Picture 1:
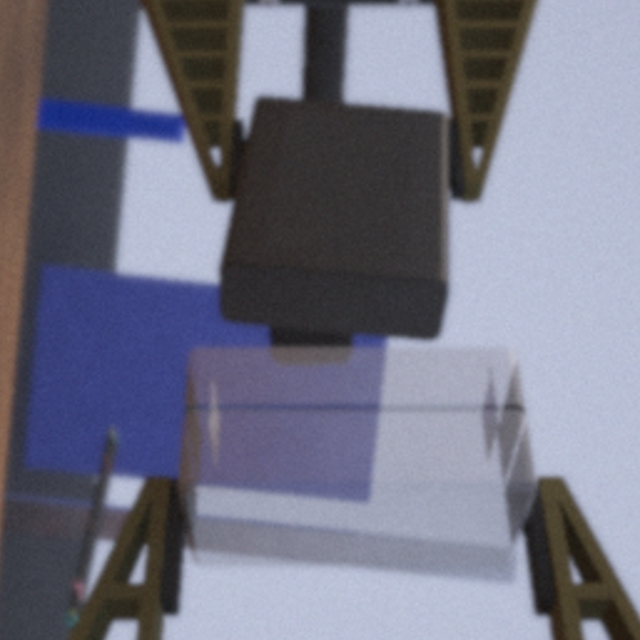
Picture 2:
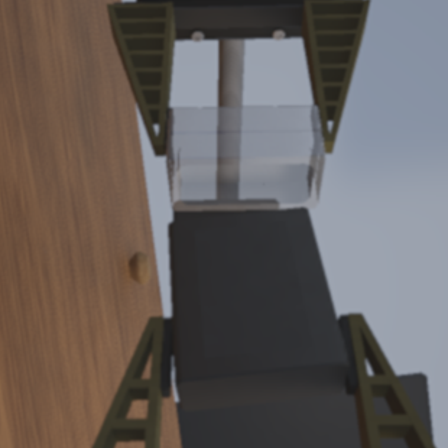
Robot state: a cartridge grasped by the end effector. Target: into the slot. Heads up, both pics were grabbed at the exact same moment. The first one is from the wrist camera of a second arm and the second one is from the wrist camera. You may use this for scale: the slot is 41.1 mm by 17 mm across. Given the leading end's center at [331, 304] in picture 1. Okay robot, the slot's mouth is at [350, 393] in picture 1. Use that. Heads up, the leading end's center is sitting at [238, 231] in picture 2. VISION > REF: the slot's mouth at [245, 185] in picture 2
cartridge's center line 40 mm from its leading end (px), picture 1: [346, 162]
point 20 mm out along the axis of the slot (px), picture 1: [347, 296]
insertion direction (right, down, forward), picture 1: [0.00, 0.81, -0.58]
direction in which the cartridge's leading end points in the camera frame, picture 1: [-0.08, 0.77, -0.64]
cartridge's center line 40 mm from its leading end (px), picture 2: [257, 352]
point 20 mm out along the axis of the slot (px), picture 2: [247, 235]
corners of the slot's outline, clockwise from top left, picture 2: [176, 165], [315, 163], [309, 203], [180, 205]
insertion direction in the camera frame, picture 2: [-0.01, -0.82, 0.57]
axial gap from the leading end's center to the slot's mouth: 2.3 cm
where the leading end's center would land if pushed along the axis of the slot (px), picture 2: [237, 172]
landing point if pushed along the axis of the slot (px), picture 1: [333, 414]
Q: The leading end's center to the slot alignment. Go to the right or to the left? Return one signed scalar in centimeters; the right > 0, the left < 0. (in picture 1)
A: +0.3
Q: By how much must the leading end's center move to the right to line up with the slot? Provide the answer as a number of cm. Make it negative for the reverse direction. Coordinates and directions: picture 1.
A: +0.3
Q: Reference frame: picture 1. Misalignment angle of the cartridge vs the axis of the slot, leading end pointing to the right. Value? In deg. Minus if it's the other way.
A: -5
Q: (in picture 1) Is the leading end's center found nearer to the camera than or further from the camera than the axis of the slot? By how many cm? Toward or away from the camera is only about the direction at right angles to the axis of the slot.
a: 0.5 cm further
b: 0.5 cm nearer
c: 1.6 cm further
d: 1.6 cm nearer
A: a
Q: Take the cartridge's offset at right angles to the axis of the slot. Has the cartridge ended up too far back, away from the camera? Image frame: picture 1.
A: Yes
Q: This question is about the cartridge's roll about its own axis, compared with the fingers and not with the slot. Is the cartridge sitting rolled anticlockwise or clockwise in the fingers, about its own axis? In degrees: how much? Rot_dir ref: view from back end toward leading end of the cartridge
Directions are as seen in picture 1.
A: anticlockwise, 3 degrees
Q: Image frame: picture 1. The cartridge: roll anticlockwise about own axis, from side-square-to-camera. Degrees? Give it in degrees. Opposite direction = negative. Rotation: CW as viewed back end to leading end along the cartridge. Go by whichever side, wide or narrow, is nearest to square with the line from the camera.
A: -1
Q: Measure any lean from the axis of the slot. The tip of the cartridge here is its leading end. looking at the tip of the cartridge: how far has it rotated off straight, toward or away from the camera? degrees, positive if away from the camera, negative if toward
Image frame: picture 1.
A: -4°
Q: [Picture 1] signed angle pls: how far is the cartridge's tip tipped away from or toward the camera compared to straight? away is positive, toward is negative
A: -4°
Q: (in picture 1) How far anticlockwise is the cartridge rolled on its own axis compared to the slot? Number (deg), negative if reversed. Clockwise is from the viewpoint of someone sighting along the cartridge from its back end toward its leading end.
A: +2
